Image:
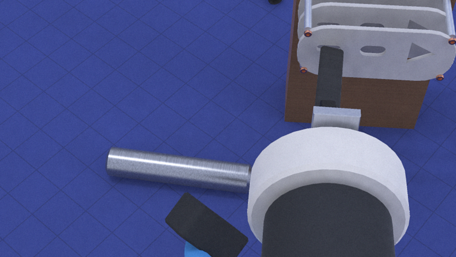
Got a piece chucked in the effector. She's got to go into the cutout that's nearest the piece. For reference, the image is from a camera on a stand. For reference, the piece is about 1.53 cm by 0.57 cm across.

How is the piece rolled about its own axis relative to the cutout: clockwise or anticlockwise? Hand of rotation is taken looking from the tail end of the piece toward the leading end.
clockwise
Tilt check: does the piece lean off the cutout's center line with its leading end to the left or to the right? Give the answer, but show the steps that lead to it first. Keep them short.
Leading end at (332,50)
30 mm back along its center line: (329,80)
If it were straight, that would be at (332,86)
The difference has a component of 2.9 px to the left
At about 1.62 px/mm, that's 2.9 / 1.62 = 1.8 mm
Its tail end leans asin(1.8 / 30) = 3° that way, so its leading end points to the right
Answer: right
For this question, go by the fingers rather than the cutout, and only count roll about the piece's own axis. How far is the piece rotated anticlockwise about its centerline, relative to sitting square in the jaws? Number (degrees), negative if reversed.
-9
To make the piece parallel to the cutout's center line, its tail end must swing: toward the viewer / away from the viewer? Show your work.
Leading end at (332,50)
30 mm back along its center line: (329,80)
If it were straight, that would be at (332,86)
The difference has a component of 4.9 px toward the viewer
At about 1.05 px/mm, that's 4.9 / 1.05 = 4.7 mm
Its tail end leans asin(4.7 / 30) = 9° that way, so its leading end points away from the viewer
Answer: away
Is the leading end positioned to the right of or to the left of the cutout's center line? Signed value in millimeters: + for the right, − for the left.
+2.2
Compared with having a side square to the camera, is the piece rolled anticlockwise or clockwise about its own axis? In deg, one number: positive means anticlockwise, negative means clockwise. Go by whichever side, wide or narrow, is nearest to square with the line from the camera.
-11
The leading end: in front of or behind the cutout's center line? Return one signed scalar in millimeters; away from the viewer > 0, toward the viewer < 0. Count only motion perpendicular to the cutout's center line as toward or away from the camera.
+0.4
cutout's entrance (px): (328,48)
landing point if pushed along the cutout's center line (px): (332,48)
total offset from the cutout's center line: 2.2 mm
